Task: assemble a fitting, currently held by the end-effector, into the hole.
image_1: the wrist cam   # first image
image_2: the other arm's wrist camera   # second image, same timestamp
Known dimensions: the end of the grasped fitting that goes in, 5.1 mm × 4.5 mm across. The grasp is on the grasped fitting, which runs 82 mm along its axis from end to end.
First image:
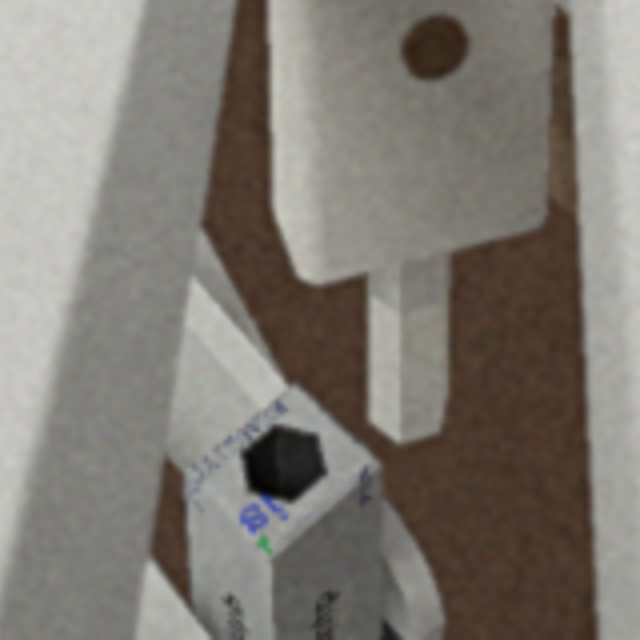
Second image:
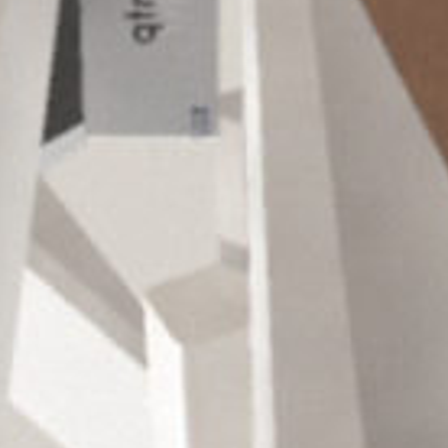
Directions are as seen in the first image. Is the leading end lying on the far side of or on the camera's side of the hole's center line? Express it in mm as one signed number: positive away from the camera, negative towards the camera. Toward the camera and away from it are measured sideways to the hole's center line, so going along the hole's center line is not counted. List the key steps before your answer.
The first image: leading end at (408, 411), hole at (283, 462)
The second image: leading end at (243, 104), hole at (153, 105)
Let g be the gap along the axis, d the offset away from the first image's camera, and s the offset to the right in the first image
s ≈ 7.8 mm
In the first image it looks 2.2 mm out along the axis: 0.61 g + 0.79 d - 0.04 s = 2.2
In the second image it looks 6.6 mm across the axis (right is positive): 0.63 d + 0.77 s = 6.6
Solving: g = 2.9 mm, d = 0.9 mm
Final answer: +0.9

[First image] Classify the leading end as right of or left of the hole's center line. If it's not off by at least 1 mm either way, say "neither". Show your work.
Leading end at (408, 411), hole at (283, 462)
Gap along the axis ≈ 3.1 mm
Pushed straight in, it lands at (408, 446)
Its miss has a component of 124.7 px right
Scale that way ≈ 15.91 px/mm
Offset = 124.7 / 15.91 = 7.8 mm
Final answer: Right

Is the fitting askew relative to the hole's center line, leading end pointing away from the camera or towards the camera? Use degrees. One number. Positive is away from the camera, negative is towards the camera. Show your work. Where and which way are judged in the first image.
Leading end at (408, 411)
20 mm back along its center line: (410, 153)
If it were straight, that would be at (410, 169)
The difference has a component of 15.9 px away from the camera
At about 12.85 px/mm, that's 15.9 / 12.85 = 1.2 mm
Its tail end leans asin(1.2 / 20) = 3° that way, so its leading end points towards the camera
Final answer: -3

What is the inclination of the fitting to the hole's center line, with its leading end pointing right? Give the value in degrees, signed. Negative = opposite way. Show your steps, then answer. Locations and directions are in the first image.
Leading end at (408, 411)
20 mm back along its center line: (410, 153)
If it were straight, that would be at (410, 169)
The difference has a component of 0.7 px right
At about 17.02 px/mm, that's 0.7 / 17.02 = 0.0 mm
Its tail end leans asin(0.0 / 20) = 0° that way
Final answer: 0
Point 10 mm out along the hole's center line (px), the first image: (280, 347)
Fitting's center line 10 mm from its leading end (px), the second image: (248, 221)
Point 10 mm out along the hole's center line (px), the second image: (155, 224)
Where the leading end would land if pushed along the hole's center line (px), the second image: (243, 67)

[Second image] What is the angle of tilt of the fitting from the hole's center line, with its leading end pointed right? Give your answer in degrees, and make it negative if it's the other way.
-2

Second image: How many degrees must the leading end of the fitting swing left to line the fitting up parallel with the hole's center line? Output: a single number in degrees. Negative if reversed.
-2

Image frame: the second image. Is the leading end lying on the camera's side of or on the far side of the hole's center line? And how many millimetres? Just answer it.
Far side, 4.6 mm

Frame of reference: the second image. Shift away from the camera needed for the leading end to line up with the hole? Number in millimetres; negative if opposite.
-4.6
